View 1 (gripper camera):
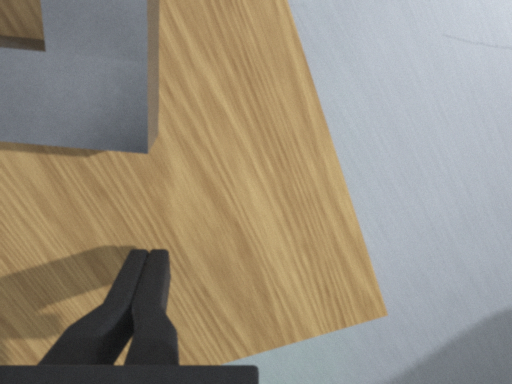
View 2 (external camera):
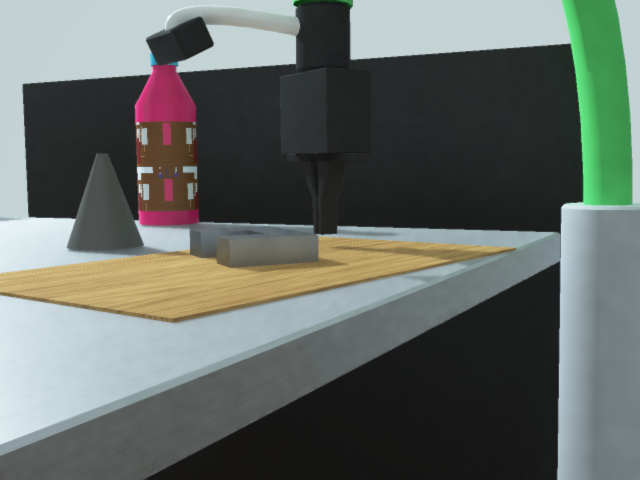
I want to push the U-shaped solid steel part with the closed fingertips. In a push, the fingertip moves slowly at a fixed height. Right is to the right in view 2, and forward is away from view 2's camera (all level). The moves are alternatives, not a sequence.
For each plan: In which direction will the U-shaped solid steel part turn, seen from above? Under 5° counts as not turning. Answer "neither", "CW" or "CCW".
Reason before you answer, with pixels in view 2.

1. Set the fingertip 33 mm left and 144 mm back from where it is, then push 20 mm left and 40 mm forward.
Center of mass: (256, 244)
Path: (274, 254) to (246, 248)
Looking along the push, its line passes 18 mm left of the center of mass.
Pushing on the left turns it clockwise.
Answer: CW

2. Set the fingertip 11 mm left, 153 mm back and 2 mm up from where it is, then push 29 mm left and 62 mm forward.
Center of mass: (256, 244)
Path: (308, 252) to (267, 243)
The line of the push goes through the center of mass.
That leaves almost no lever to turn it.
Answer: neither

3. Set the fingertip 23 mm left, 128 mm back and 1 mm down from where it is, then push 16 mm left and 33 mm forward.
Center of mass: (256, 244)
Path: (290, 253) to (269, 248)
Looking along the push, its line passes 1 mm left of the center of mass.
That leaves almost no lever to turn it.
Answer: neither
